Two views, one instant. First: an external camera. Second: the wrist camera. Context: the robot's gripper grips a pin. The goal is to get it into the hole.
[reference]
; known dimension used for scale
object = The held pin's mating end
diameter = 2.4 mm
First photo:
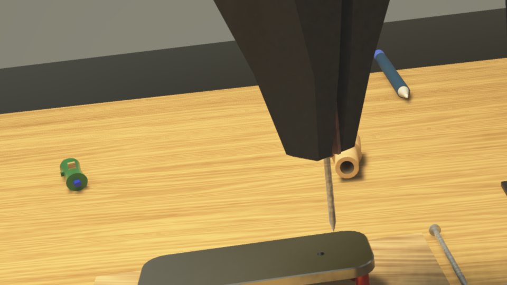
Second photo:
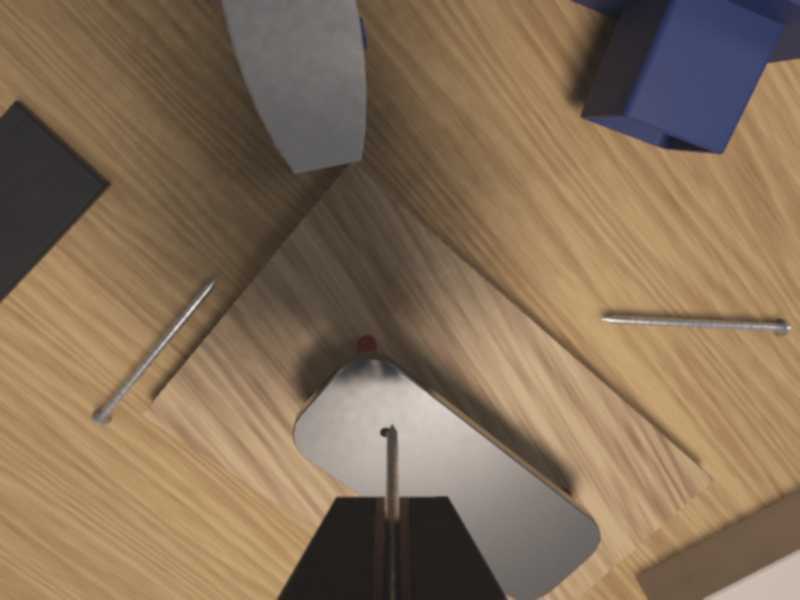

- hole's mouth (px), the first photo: (320, 253)
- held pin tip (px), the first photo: (333, 231)
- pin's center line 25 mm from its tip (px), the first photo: (327, 163)
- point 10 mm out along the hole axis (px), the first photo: (317, 228)
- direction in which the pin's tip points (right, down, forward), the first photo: [0.11, 0.96, 0.25]
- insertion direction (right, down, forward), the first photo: [0.14, 0.94, 0.30]
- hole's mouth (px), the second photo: (385, 432)
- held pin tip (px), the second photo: (392, 424)
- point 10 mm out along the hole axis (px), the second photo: (387, 456)
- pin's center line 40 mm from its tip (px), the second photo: (392, 575)
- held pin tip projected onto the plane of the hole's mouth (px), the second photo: (389, 398)
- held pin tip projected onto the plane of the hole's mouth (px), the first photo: (337, 261)

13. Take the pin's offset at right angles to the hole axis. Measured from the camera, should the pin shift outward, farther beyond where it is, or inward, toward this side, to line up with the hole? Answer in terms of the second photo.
Outward

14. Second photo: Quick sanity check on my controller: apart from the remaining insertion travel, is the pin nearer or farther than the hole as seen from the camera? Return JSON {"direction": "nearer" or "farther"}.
{"direction": "nearer"}

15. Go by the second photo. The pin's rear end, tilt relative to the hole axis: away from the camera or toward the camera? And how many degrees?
away, 1 degree
